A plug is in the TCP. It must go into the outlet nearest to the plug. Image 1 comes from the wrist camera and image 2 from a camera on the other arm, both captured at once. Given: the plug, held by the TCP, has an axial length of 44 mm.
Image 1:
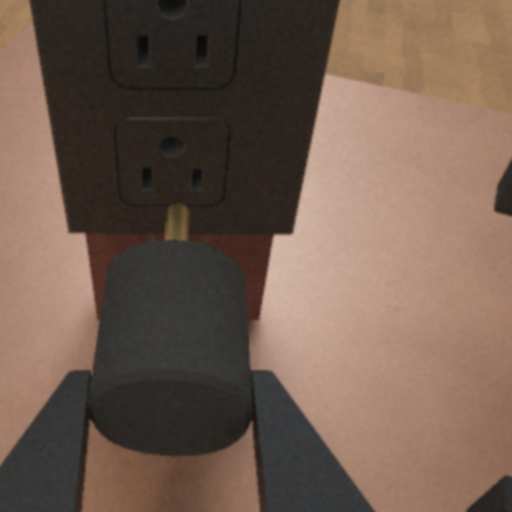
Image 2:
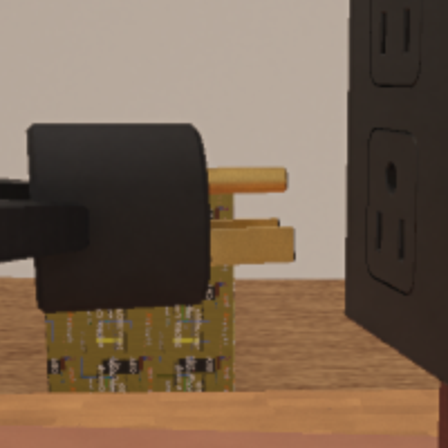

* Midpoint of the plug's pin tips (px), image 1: [177, 227]
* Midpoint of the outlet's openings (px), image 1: [172, 164]
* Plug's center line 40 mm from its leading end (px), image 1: [170, 399]
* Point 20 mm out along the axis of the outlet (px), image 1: [171, 224]
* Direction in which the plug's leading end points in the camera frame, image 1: [0.04, -0.68, 0.73]
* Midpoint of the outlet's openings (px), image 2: [390, 209]
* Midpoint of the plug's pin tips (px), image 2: [286, 211]
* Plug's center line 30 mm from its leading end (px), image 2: [117, 216]
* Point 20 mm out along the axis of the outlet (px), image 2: [288, 210]
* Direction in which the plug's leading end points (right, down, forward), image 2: [0.94, -0.06, 0.34]
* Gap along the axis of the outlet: 20.8 mm
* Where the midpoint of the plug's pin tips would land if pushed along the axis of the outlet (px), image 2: [392, 210]
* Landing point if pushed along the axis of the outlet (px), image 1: [177, 164]
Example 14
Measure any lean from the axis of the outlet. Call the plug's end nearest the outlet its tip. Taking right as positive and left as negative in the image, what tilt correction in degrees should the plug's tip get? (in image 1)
-1.9°
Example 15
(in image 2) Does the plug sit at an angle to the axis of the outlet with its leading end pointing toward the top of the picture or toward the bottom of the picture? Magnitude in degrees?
Up, 0.8°
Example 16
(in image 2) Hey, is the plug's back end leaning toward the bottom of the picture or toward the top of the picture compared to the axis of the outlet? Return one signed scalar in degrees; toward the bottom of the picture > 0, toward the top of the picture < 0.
0.8
